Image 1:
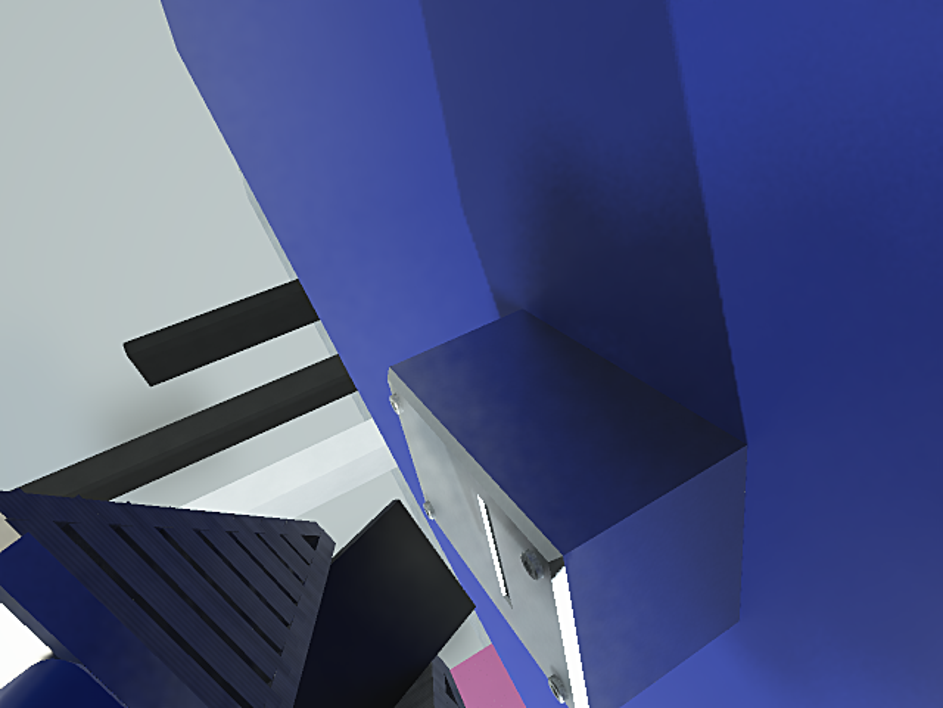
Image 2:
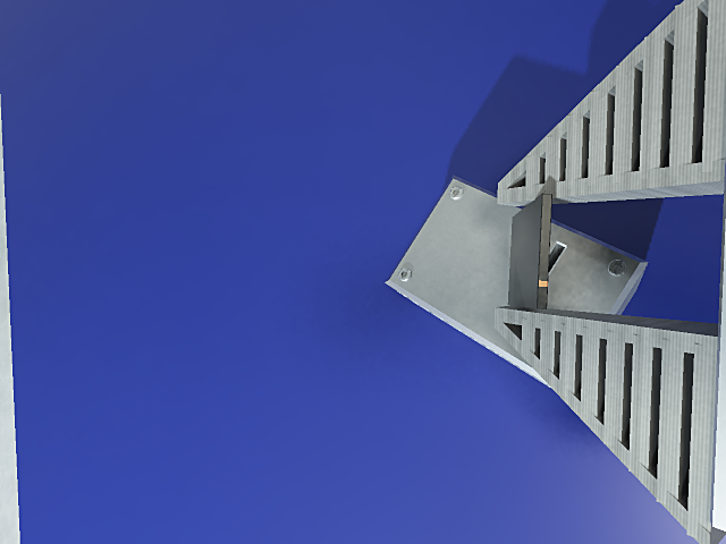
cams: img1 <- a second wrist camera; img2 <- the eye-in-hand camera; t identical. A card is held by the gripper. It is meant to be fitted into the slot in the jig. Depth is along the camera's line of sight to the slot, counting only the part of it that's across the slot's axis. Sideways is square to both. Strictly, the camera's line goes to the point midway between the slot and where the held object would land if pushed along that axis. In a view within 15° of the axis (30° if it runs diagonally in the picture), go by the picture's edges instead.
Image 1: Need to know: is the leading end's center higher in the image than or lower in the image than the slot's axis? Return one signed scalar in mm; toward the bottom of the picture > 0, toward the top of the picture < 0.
-5.1
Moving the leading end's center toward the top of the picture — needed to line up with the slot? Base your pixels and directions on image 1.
No
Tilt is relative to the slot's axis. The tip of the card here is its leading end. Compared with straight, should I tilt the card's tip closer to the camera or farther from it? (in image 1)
Closer to the camera.
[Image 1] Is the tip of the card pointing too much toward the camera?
No
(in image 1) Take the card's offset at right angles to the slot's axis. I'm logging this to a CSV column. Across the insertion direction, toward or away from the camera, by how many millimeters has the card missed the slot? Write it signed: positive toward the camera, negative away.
-4.1
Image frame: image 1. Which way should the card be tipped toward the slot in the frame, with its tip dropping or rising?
dropping
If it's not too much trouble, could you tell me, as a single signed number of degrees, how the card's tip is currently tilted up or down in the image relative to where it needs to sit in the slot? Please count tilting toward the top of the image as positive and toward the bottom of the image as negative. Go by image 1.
+17°
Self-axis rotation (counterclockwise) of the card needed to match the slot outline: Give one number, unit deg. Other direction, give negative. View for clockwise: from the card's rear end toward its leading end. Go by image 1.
-28
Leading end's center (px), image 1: (435,553)
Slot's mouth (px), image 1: (495,554)
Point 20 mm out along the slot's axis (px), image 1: (389,616)
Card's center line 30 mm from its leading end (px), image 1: (301,698)
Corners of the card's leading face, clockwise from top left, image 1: (394,499), (399,498), (476,606), (470,605)
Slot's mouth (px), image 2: (537,281)
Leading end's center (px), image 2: (513,261)
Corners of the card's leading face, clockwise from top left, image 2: (512,217), (519,217), (515,305), (507,305)
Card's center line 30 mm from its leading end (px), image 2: (542,251)
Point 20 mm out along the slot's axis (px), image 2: (531,261)
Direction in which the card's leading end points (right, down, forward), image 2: [0.11, 0.05, 0.99]
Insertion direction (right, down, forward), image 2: [0.40, 0.26, 0.88]
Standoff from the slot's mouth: 8.3 mm
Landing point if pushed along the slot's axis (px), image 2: (517,269)
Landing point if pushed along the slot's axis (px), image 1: (477,530)
